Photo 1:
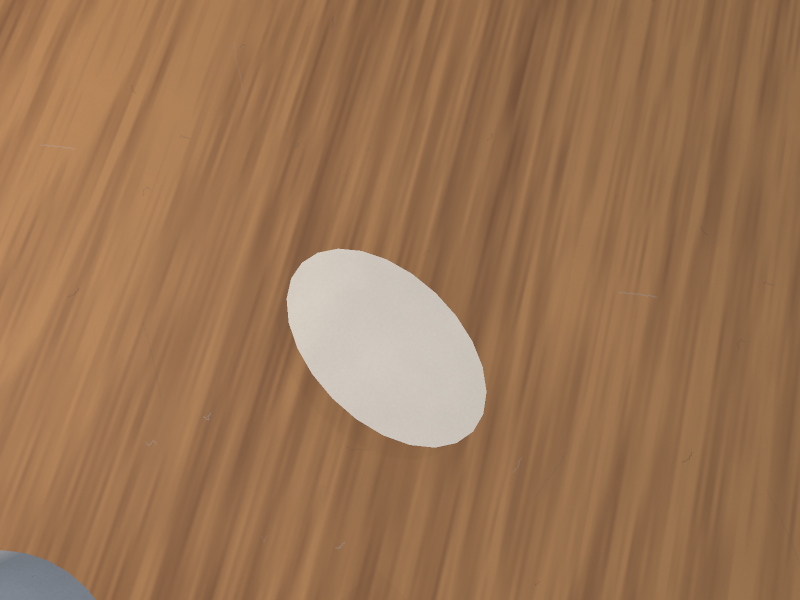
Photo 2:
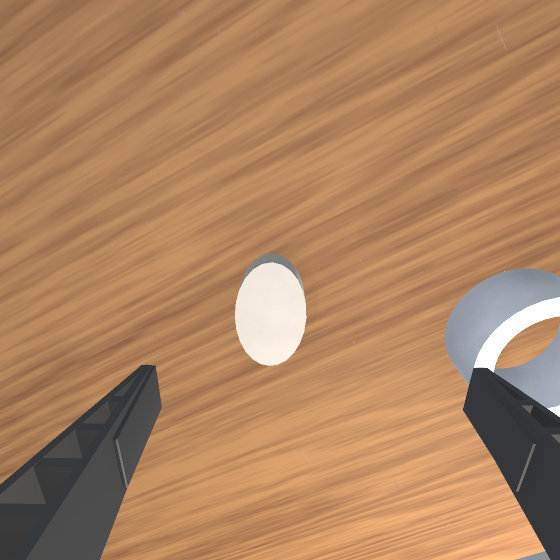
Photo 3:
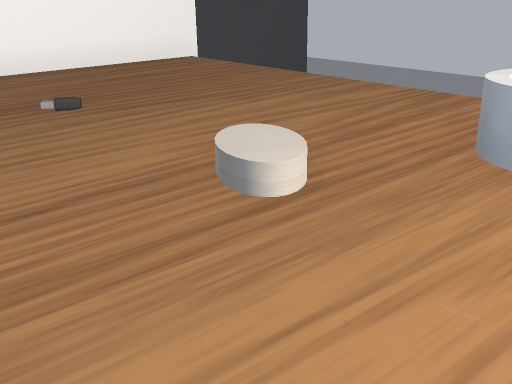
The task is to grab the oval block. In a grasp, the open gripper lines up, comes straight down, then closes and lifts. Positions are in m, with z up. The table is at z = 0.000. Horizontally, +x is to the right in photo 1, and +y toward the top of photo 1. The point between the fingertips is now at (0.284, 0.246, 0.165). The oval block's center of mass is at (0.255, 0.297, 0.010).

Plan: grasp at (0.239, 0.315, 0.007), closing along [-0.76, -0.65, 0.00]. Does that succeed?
Yes.
